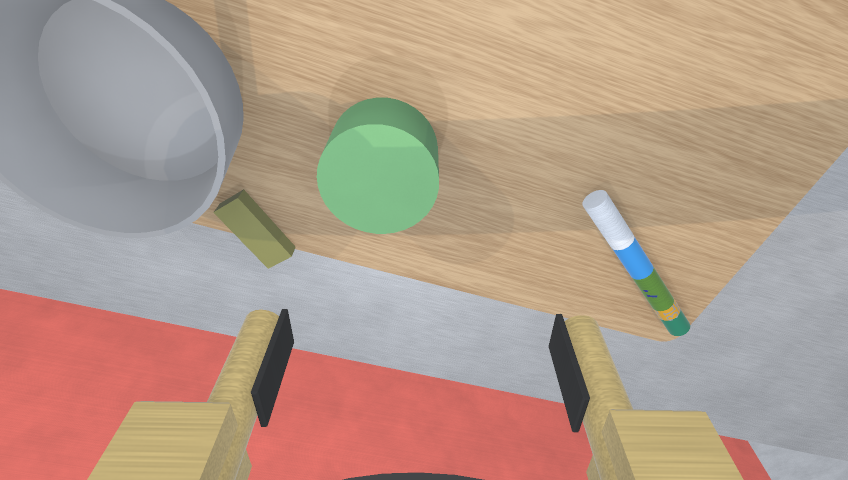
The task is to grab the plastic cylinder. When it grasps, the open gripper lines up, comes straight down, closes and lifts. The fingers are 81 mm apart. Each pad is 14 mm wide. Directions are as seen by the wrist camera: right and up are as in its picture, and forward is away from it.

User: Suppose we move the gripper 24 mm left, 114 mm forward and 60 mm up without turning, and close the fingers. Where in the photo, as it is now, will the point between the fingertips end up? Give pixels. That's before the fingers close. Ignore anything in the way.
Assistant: [379, 181]

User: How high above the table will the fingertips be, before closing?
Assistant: 35 mm

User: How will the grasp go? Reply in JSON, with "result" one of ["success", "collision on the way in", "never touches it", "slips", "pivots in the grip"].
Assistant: {"result": "success"}
